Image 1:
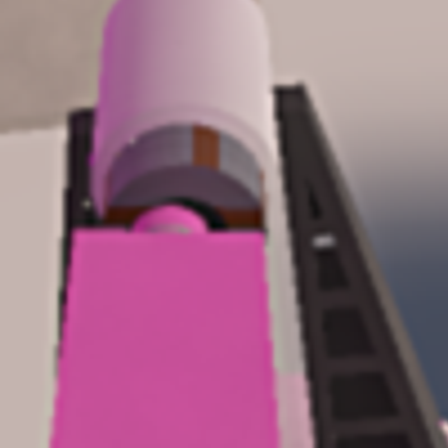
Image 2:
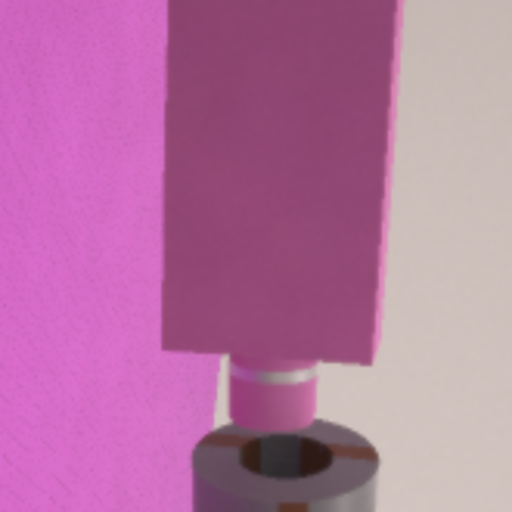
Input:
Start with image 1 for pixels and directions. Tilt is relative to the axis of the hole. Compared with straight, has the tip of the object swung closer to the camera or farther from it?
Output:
farther

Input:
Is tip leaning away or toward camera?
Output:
away

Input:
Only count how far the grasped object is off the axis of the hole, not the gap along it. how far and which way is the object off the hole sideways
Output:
1.5 mm left

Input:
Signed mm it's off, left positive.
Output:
1.5 mm

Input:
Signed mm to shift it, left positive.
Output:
-1.5 mm

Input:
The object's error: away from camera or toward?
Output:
Toward the camera.

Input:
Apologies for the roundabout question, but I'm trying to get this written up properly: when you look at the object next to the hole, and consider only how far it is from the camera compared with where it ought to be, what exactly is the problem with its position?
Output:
It's too close to the camera
